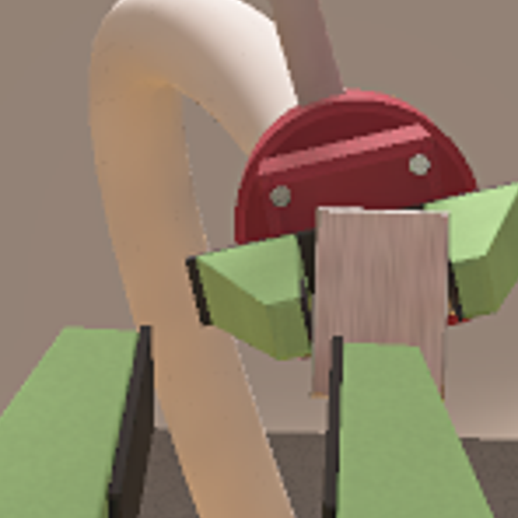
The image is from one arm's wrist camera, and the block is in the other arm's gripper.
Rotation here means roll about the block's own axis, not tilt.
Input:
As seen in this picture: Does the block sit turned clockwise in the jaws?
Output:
yes

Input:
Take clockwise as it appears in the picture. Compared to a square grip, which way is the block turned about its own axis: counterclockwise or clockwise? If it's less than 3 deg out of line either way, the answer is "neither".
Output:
clockwise

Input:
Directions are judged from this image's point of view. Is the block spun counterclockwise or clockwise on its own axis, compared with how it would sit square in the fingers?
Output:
clockwise

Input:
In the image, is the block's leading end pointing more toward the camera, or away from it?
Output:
toward

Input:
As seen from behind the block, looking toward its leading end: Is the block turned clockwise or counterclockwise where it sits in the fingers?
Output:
counterclockwise
